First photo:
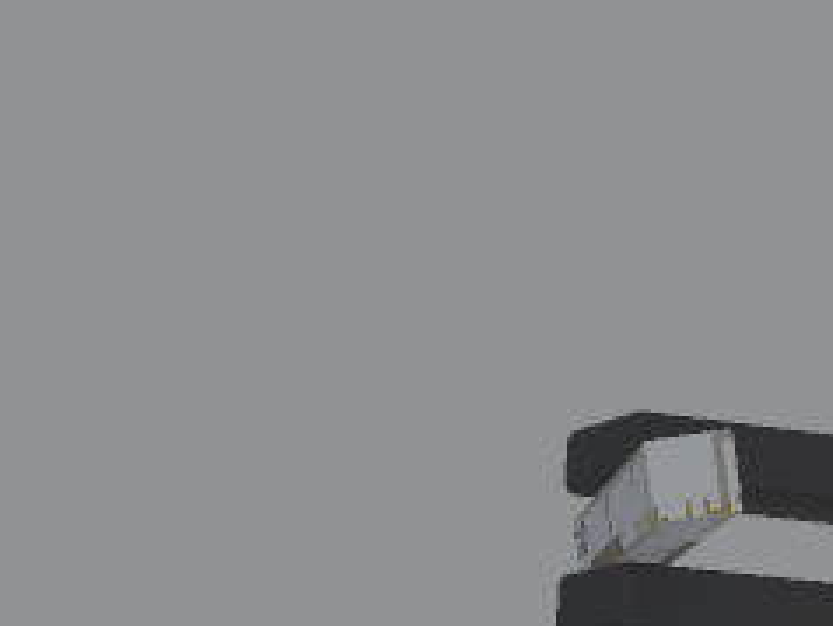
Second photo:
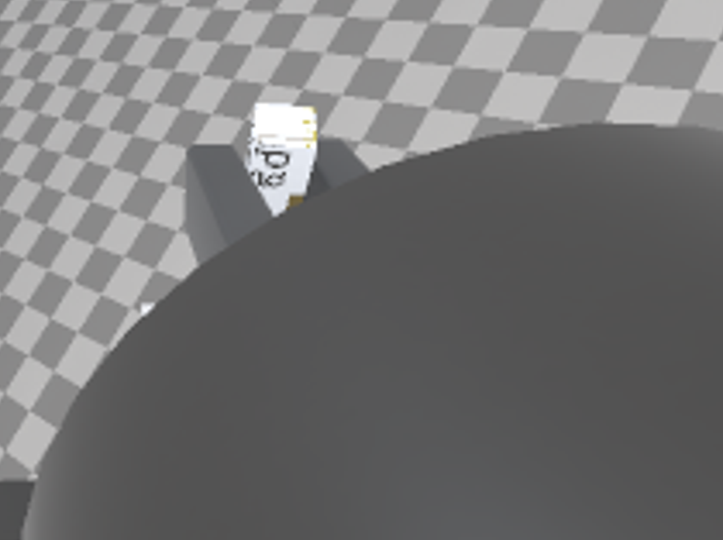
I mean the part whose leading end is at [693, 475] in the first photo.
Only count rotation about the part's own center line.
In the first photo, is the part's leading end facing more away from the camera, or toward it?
Toward

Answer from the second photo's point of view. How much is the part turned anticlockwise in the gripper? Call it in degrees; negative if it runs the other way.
-10.4
